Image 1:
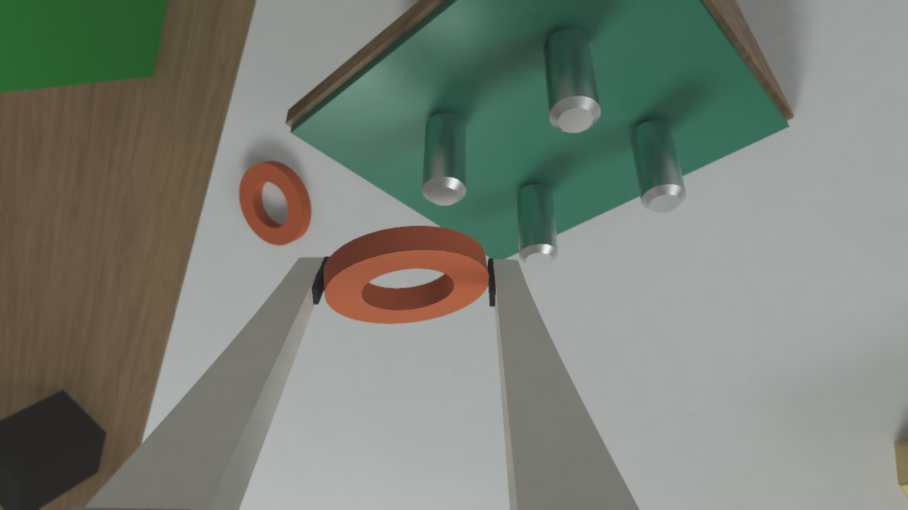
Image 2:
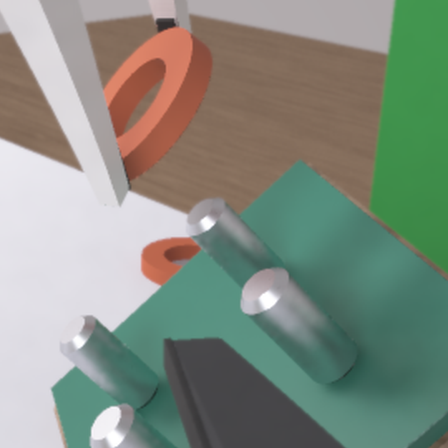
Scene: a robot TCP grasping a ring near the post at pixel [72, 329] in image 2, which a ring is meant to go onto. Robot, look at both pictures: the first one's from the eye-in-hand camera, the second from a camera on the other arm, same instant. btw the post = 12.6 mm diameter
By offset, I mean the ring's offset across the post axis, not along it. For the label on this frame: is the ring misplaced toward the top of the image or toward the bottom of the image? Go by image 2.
Top
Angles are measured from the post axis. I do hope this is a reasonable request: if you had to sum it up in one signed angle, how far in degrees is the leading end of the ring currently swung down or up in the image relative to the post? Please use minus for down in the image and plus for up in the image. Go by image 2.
+10°
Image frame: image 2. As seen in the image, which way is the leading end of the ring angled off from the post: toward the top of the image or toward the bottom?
top
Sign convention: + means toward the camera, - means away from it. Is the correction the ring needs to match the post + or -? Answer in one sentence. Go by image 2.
The correction is -.
